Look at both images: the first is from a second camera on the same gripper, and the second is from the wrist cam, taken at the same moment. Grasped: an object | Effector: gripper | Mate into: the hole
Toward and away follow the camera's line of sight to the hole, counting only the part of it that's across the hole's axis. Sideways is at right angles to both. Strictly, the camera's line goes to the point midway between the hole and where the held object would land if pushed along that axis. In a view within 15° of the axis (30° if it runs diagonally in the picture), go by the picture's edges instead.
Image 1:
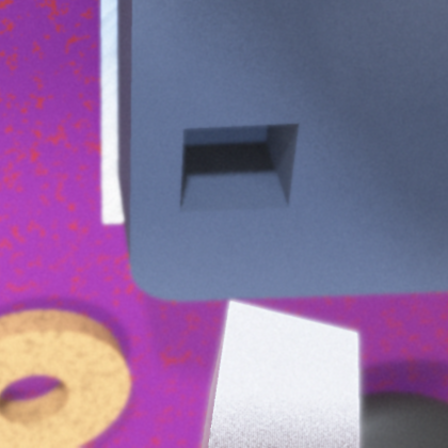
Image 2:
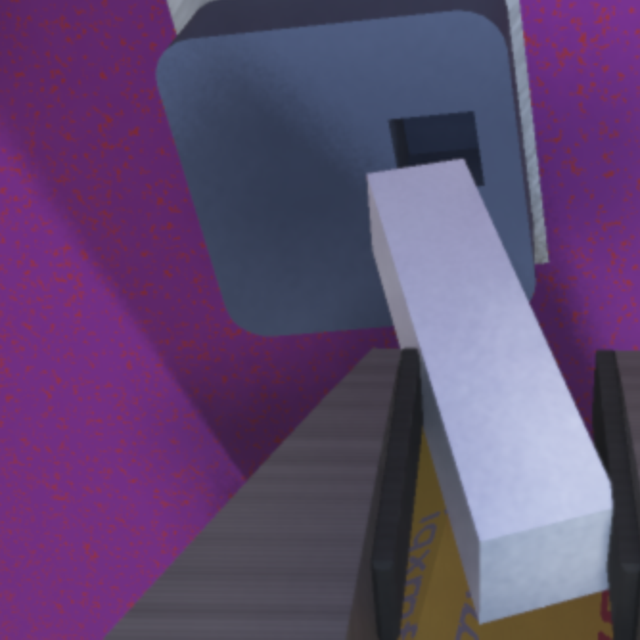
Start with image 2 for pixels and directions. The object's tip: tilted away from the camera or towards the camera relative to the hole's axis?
Towards
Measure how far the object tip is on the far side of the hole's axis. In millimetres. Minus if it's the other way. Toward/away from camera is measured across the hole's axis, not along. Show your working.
Image 2: tip at (417, 205), hole at (437, 153)
Image 1: tip at (280, 362), hole at (237, 169)
Let g be the gap along the axis, d the offset away from image 2's camera, and s the offset to the right in image 2
s ≈ -1.6 mm
In image 2 it looks 6.7 mm out along the axis: 0.48 g + 0.87 d + 0.01 s = 6.7
In image 1 it looks 19.1 mm out along the axis: 0.68 g - 0.63 d - 0.39 s = 19.1
Solving: g = 22.7 mm, d = -4.8 mm
Answer: -4.8
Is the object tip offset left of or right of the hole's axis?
Left
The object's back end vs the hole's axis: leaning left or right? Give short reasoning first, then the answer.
Tip at (417, 205)
50 mm back along its center line: (546, 561)
If it were straight, that would be at (363, 538)
The difference has a component of 188.1 px right
At about 12.25 px/mm, that's 188.1 / 12.25 = 15.4 mm
Its back end leans asin(15.4 / 50) = 18° that way, so its tip points left
Answer: Right
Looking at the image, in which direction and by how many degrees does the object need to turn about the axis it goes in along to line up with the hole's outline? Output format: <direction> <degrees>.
counterclockwise 7
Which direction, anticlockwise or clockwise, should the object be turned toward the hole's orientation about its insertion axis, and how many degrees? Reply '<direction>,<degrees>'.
anticlockwise,7
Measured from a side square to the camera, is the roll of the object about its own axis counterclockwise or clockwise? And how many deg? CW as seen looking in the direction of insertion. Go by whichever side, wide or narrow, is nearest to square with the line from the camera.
Clockwise, 14°
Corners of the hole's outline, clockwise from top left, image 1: (183, 128), (298, 123), (288, 207), (179, 212)
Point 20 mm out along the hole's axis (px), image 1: (277, 304)
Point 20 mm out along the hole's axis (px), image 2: (426, 227)
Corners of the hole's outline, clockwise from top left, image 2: (387, 119), (474, 110), (484, 185), (401, 193)
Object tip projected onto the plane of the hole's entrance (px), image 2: (430, 122)
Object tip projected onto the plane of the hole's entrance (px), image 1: (236, 202)
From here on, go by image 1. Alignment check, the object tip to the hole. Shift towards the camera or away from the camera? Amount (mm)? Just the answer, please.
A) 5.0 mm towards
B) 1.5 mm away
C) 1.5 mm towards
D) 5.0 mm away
A
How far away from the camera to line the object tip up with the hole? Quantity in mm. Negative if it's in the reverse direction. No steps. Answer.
-5.0
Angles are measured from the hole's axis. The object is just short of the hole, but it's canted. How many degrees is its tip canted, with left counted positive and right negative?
-13°
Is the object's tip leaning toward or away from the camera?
It's leaning away from the camera.
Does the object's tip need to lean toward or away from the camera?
It needs to lean toward the camera.
